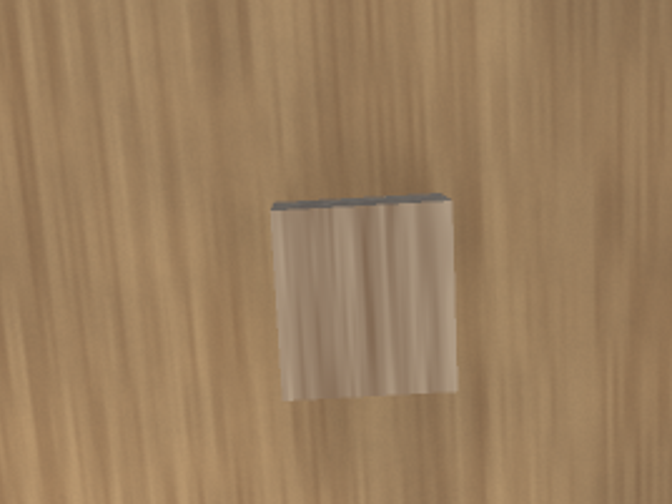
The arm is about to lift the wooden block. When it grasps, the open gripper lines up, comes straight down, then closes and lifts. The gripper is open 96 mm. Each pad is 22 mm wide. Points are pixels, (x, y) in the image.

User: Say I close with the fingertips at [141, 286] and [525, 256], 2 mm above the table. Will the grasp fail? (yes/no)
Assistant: no
